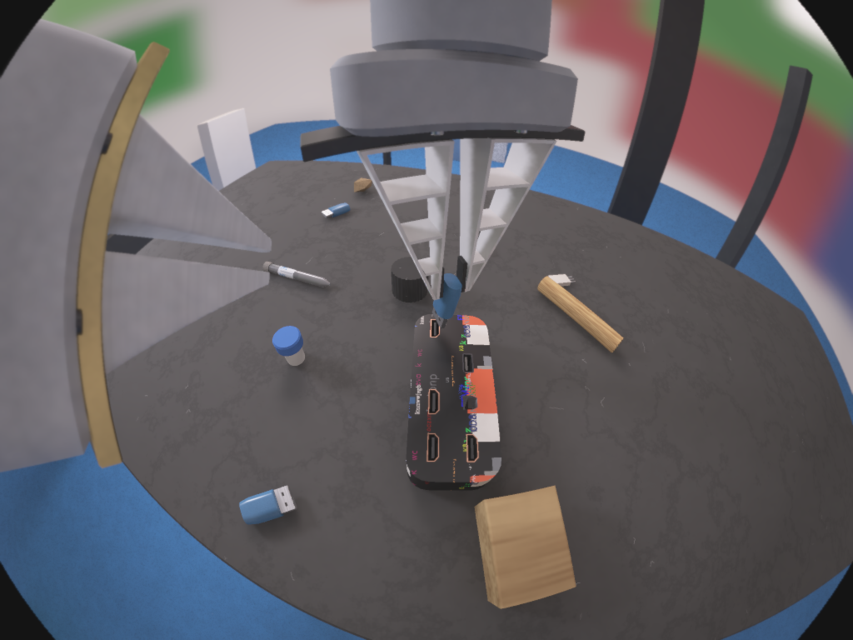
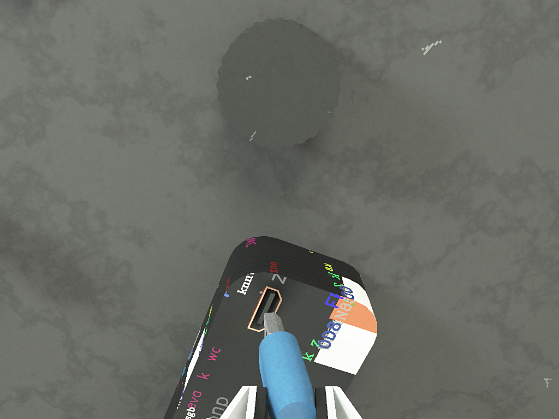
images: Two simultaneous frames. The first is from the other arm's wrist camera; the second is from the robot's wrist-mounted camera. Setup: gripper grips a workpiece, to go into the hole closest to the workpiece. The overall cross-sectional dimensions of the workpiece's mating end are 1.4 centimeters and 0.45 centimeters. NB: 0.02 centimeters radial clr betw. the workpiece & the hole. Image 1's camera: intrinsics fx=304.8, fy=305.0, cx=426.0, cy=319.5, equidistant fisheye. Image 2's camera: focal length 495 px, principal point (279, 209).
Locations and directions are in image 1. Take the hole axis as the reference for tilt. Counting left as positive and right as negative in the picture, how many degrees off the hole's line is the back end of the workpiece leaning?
-9°
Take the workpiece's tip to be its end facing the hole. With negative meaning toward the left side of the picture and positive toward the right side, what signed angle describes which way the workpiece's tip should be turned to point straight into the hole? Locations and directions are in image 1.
+9°
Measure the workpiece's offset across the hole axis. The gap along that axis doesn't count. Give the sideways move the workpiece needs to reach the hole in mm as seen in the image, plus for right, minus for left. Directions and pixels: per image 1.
-2 mm
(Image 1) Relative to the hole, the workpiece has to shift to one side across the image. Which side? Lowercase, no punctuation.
left
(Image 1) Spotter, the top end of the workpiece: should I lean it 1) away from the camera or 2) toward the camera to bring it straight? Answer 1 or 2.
2
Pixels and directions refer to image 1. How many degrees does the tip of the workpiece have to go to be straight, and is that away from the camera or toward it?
2°, away from the camera
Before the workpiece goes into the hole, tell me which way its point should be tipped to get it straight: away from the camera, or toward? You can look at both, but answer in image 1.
Away
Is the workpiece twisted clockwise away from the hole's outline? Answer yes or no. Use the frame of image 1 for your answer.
No
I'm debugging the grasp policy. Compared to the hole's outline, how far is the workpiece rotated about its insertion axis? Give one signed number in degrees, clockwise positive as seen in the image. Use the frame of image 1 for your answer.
-22°
